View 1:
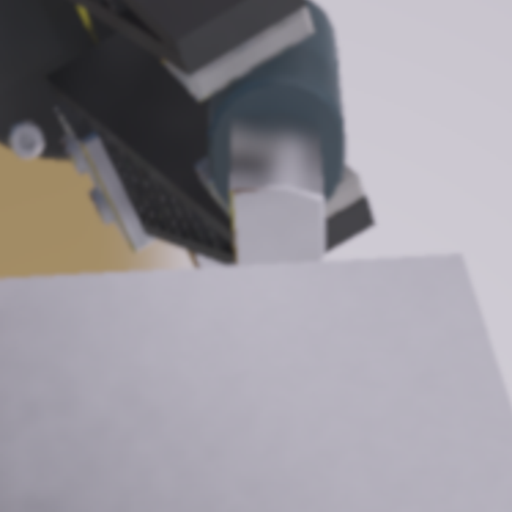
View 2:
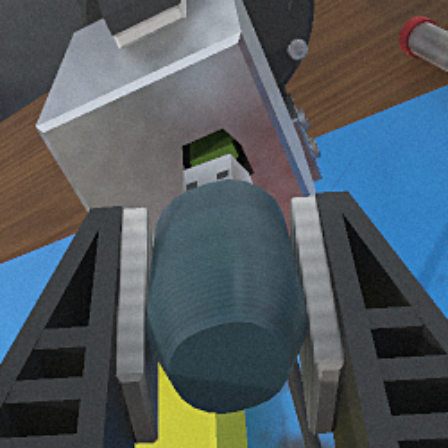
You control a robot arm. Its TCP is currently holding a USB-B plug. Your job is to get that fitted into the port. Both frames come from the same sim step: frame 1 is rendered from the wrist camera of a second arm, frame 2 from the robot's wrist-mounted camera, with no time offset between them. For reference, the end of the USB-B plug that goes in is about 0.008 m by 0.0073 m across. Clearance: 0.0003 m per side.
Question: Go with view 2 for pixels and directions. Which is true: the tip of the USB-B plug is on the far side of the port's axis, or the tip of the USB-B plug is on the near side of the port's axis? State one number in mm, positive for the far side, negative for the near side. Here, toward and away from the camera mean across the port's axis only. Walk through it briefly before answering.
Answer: View 2: tip at (217, 189), port at (214, 161)
View 1: tip at (278, 233), port at (241, 383)
Let g be the gap along the axis, d the offset away from view 2's camera, and s the offset to the right in view 2
s ≈ 0.2 mm
In view 2 it looks 3.2 mm out along the axis: 0.42 g + 0.91 d = 3.2
In view 1 it looks 11.3 mm out along the axis: 0.6 g - 0.21 d + 0.77 s = 11.3
Solving: g = 17.1 mm, d = -4.4 mm
So: -4.4
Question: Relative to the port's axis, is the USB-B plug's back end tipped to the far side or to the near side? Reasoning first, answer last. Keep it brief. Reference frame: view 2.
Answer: If it were straight, the USB-B plug would be seen about 27° from end-on
It's seen about 23° from end-on
Its back end leans 27 - 23 = 4° to the near side, so its tip points to the far side
So: near side
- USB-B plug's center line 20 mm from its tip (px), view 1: (276, 112)
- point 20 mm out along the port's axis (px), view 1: (226, 235)
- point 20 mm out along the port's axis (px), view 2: (220, 235)
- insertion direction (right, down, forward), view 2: [-0.02, -0.56, 0.83]
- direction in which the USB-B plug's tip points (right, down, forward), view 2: [0.00, -0.50, 0.87]
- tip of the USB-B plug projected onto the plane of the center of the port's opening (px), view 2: (213, 131)
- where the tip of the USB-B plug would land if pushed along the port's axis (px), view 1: (298, 362)
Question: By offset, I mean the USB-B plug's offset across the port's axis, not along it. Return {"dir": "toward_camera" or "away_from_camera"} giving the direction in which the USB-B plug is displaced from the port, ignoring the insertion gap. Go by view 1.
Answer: {"dir": "toward_camera"}
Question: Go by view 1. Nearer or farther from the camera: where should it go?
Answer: farther
